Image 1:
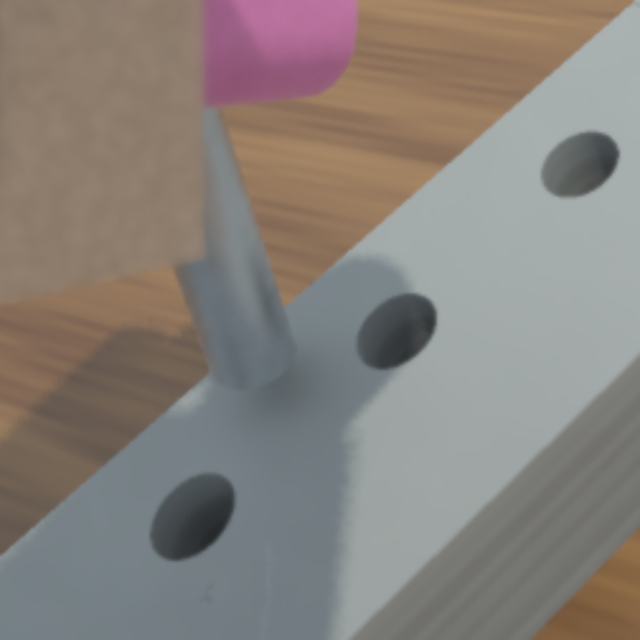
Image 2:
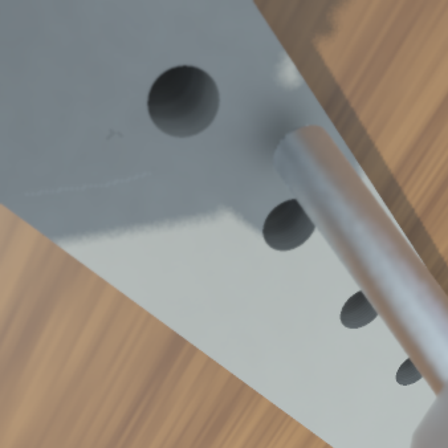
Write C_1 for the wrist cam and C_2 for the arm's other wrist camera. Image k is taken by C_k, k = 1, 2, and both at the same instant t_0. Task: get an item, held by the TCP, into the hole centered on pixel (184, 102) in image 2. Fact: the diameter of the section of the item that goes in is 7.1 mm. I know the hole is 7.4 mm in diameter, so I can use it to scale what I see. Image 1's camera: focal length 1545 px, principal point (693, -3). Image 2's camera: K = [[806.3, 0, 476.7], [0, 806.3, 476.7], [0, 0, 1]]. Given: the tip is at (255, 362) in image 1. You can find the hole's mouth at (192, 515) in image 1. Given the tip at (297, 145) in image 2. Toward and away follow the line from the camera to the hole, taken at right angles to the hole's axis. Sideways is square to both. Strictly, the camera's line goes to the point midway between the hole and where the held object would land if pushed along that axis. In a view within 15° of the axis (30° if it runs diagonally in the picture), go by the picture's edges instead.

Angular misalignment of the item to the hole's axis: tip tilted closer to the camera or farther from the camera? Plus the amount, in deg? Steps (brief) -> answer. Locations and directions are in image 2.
If it were straight, the item would be seen about 41° from end-on
It's seen about 56° from end-on
Its back end leans 56 - 41 = 15° farther from the camera, so its tip points closer to the camera
Final answer: Closer, 15°
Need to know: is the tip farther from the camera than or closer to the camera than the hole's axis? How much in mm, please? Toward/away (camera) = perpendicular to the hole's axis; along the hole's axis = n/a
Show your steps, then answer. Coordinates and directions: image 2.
Image 2: tip at (297, 145), hole at (184, 102)
Image 1: tip at (255, 362), hole at (192, 515)
Let g be the gap along the axis, d the offset away from image 2's camera, and s the offset to the right in image 2
s ≈ 6.0 mm
In image 2 it looks 10.1 mm out along the axis: 0.57 g + 0.82 d - 0.05 s = 10.1
In image 1 it looks 4.8 mm out along the axis: 0.7 g - 0.08 d + 0.71 s = 4.8
Solving: g = 2.1 mm, d = 11.3 mm
Final answer: Farther, 11.3 mm
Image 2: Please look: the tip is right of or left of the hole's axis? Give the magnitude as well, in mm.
Right, 6.0 mm
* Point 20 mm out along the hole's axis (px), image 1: (46, 382)
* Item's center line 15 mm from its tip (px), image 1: (211, 234)
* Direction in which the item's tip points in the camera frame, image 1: [0.06, 0.80, 0.59]
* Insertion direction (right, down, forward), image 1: [0.31, 0.69, 0.66]
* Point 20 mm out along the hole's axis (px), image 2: (278, 216)
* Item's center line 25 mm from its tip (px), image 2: (423, 320)
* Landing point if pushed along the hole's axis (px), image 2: (288, 135)
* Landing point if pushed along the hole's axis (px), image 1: (267, 375)
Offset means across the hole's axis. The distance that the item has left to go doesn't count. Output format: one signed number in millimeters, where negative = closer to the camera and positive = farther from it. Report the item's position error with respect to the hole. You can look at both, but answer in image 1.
5.4
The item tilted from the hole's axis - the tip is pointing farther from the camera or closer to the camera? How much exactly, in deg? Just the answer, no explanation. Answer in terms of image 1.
Farther, 6°
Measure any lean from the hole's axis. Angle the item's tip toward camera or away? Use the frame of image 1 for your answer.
toward
